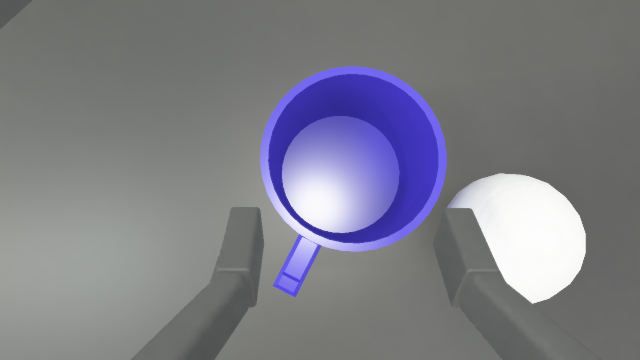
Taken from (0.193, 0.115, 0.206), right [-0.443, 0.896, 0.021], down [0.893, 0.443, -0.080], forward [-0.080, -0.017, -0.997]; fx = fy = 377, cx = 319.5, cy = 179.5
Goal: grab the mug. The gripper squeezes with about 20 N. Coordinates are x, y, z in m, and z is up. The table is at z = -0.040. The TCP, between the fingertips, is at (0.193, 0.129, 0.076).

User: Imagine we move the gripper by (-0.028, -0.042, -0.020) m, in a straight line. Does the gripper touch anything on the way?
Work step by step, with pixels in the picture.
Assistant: Path of the gripper's tip: (350, 226) to (283, 115)
Height above the table: 0.116 m to 0.096 m
Nothing is in the way.
Answer: No

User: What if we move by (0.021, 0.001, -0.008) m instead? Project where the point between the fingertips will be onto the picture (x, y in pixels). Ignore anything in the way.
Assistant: (325, 280)

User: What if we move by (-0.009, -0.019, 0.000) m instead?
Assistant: (312, 179)

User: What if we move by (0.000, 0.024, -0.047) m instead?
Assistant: (387, 245)
